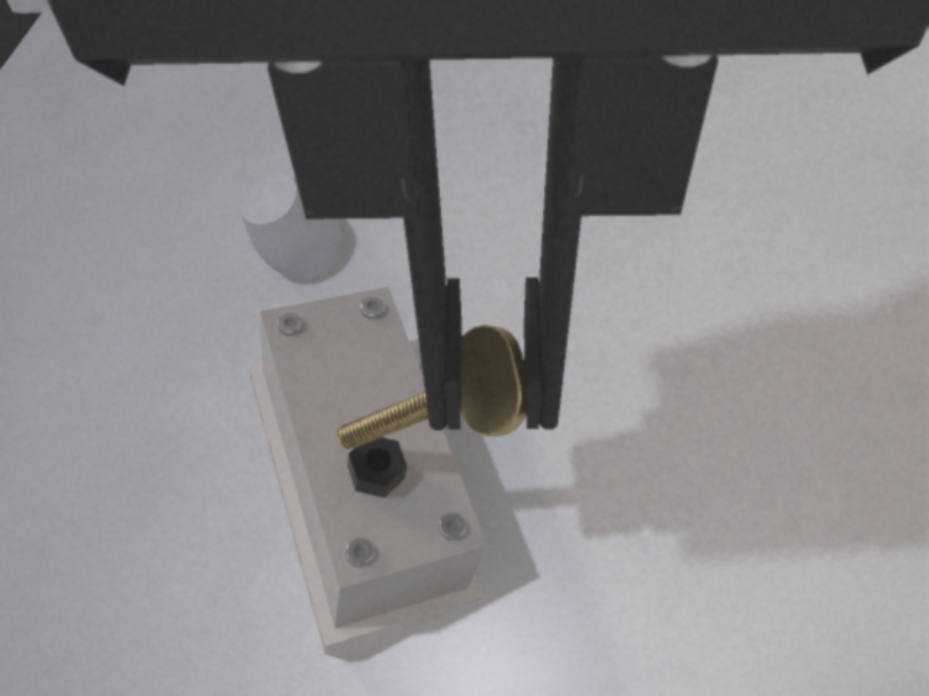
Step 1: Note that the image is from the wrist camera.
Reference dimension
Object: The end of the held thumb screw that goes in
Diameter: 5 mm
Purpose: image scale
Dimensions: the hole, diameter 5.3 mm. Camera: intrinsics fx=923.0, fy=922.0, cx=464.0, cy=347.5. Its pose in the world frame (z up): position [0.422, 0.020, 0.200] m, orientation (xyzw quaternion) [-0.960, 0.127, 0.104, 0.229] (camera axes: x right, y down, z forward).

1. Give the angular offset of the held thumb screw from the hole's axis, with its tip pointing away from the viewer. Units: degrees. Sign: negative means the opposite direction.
+2.1
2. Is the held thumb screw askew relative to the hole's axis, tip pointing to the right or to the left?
left
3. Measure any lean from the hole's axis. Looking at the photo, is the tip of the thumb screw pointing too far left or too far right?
It's pointing too far left.
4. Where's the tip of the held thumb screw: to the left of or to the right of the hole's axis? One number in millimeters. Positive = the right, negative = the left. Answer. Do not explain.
-7
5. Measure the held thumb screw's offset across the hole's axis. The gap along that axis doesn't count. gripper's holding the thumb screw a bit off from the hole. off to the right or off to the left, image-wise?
to the left
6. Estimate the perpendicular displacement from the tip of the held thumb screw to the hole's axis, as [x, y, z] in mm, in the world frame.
[5.6, -3.6, -2.3]
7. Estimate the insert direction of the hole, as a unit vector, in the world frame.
[-0.42, -0.06, -0.91]
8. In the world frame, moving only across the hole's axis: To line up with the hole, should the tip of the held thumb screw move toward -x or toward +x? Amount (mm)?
+x, 6 mm
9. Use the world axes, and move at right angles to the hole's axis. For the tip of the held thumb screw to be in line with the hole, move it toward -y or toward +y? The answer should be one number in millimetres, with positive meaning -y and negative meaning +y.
+4
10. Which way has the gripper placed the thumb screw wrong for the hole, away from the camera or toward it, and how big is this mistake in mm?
Away from the camera, 2 mm.
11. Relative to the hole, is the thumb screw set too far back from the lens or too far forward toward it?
Too far back from the lens, 2 mm.
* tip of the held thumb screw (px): (345, 437)
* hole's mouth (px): (378, 459)
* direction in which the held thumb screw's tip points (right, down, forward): [-0.74, 0.32, 0.59]
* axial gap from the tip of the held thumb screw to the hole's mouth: 4 mm
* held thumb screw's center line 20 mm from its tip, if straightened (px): (350, 384)
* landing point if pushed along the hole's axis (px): (344, 447)
